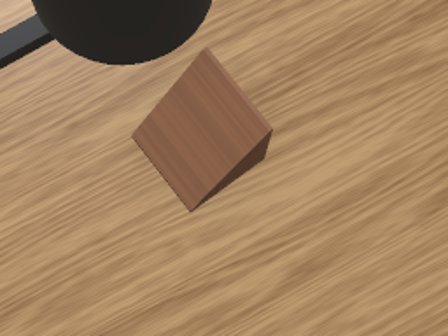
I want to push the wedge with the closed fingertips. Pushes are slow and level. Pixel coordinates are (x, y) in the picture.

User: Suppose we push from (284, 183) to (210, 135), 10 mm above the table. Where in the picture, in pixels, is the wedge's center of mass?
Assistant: (209, 130)

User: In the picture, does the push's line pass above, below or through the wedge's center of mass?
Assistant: Through it

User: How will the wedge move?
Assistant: It slides along with almost no turn.
